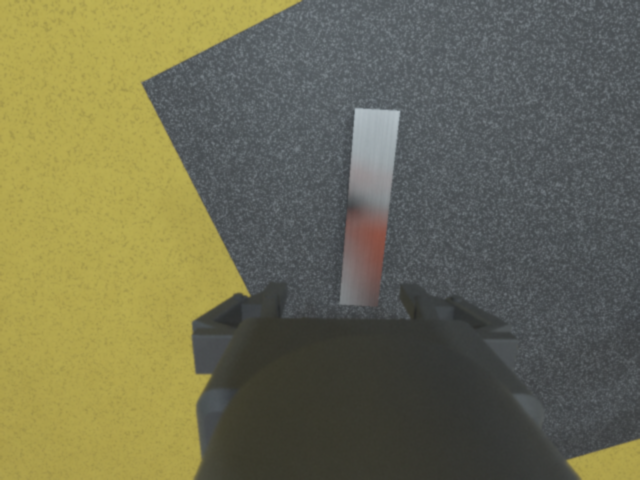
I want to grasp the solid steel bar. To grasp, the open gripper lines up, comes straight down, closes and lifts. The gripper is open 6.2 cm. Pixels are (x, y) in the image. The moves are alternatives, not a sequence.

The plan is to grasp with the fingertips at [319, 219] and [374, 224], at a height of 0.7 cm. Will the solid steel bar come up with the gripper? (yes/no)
no

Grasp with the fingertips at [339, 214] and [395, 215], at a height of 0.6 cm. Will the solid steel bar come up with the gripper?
Yes

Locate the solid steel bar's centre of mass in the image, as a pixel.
[366, 214]

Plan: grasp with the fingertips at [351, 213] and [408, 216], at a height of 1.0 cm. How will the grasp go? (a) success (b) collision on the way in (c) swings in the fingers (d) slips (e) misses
b

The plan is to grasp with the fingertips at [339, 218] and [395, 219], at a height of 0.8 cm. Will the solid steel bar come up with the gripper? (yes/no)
yes

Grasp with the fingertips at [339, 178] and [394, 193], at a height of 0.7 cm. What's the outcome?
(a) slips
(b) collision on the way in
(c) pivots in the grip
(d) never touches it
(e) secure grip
c

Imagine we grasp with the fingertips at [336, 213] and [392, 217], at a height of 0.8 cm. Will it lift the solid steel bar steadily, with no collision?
Yes

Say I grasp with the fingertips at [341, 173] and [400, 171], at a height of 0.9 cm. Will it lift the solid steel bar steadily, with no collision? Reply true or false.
false

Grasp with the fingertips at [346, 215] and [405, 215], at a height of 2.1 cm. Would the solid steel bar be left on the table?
Yes.

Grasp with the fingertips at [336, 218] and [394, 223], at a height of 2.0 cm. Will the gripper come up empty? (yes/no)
yes
